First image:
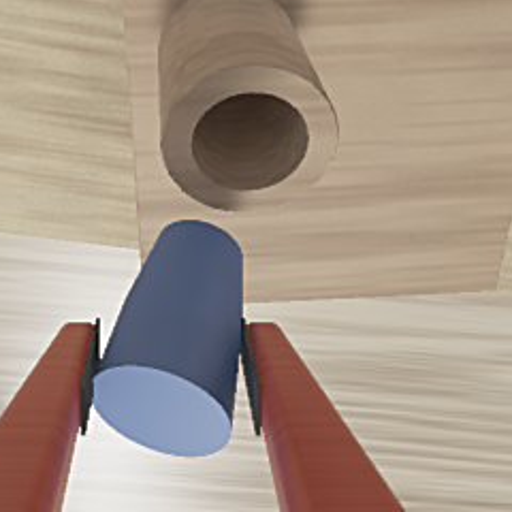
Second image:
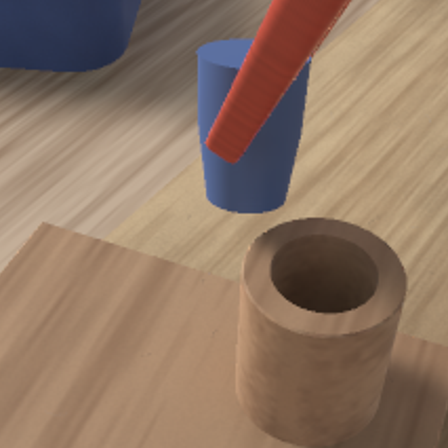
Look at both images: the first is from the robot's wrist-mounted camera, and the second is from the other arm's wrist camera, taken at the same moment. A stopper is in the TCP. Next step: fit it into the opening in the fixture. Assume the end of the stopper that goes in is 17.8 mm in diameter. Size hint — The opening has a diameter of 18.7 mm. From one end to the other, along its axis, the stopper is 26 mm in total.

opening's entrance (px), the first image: [250, 143]
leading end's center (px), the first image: [199, 251]
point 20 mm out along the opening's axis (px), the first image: [273, 236]
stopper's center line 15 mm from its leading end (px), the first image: [178, 336]
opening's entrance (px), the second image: [324, 272]
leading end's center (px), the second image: [246, 196]
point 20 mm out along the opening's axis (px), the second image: [337, 182]
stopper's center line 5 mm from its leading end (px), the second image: [247, 170]
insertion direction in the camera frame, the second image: [-0.04, 0.71, 0.71]
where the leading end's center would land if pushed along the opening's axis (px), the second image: [245, 213]
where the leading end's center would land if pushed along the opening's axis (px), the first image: [198, 233]
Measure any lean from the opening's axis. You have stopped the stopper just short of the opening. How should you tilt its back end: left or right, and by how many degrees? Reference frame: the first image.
Right, 17°
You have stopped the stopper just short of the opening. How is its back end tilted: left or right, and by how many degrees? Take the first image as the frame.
Left, 17°
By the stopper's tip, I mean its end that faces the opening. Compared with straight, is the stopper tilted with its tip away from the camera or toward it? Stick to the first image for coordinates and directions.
It's tilted with its tip toward the camera.
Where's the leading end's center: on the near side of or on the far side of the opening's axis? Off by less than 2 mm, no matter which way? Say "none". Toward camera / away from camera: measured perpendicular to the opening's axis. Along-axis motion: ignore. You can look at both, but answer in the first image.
far side
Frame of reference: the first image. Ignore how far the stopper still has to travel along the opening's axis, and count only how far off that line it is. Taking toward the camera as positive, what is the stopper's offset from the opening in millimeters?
-16.5 mm
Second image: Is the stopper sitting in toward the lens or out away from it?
out
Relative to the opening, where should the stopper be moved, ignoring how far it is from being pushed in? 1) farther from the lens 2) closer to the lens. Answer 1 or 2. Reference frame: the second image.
2
